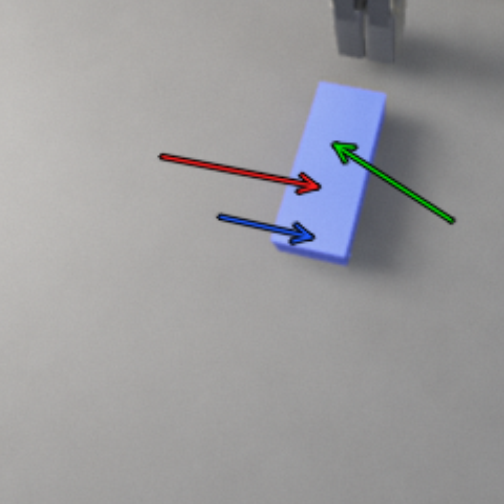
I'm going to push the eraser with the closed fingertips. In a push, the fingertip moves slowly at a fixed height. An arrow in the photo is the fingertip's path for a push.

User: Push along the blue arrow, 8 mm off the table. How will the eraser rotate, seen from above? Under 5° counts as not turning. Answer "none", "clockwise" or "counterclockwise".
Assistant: counterclockwise
